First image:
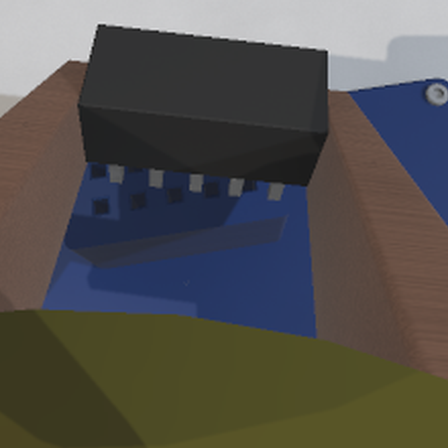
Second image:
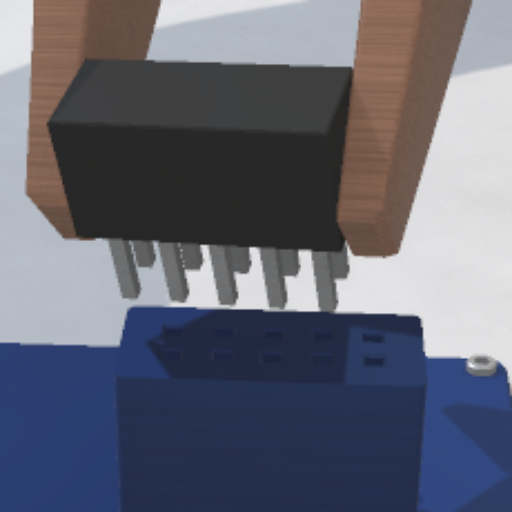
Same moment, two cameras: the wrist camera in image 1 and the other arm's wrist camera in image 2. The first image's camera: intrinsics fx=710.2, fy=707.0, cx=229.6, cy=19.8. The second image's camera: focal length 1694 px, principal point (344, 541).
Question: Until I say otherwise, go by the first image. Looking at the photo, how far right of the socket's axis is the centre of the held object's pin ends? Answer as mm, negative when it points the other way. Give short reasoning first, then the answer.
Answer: Lower end at (197, 168), socket at (172, 176)
Gap along the axis ≈ 9.6 mm
Pushed straight in, it lands at (200, 178)
Its miss has a component of 28.0 px right
Scale that way ≈ 4.56 px/mm
Offset = 28.0 / 4.56 = 6.1 mm
Answer: 6.1
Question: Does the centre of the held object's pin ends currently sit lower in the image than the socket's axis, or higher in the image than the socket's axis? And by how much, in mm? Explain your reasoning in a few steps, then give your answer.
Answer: Lower end at (197, 168), socket at (172, 176)
Gap along the axis ≈ 9.6 mm
Pushed straight in, it lands at (200, 178)
Its miss has a component of 2.2 px down in the image
Scale that way ≈ 4.54 px/mm
Offset = 2.2 / 4.54 = 0.5 mm
Answer: Lower, 0.5 mm
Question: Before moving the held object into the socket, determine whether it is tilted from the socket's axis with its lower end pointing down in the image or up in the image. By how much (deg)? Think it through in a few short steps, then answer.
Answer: Lower end at (197, 168)
30 mm back along its center line: (207, 88)
If it were straight, that would be at (187, 125)
The difference has a component of 38.6 px up in the image
At about 5.56 px/mm, that's 38.6 / 5.56 = 6.9 mm
Its back end leans asin(6.9 / 30) = 13° that way, so its lower end points down in the image
Answer: Down, 13°
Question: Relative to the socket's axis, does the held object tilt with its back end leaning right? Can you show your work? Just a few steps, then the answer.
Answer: Lower end at (197, 168)
30 mm back along its center line: (207, 88)
If it were straight, that would be at (187, 125)
The difference has a component of 18.5 px right
At about 5.84 px/mm, that's 18.5 / 5.84 = 3.2 mm
Its back end leans asin(3.2 / 30) = 6° that way, so its lower end points left
Answer: Yes
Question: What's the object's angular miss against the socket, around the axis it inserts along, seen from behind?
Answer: 13 degrees clockwise
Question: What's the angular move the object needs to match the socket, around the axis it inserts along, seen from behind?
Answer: 13 degrees counterclockwise
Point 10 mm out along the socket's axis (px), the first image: (168, 165)
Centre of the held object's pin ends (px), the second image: (235, 284)
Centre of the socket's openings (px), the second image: (272, 344)
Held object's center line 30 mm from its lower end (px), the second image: (205, 118)
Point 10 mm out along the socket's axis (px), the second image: (273, 287)
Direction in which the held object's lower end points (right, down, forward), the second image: [0.10, 0.68, 0.72]
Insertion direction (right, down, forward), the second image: [-0.04, 0.83, 0.56]
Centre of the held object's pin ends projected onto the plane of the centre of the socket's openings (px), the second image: (235, 339)
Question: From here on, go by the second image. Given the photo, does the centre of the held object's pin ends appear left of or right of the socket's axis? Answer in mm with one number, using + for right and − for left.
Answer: -6.0
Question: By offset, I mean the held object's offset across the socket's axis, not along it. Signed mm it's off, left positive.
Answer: 6.0 mm
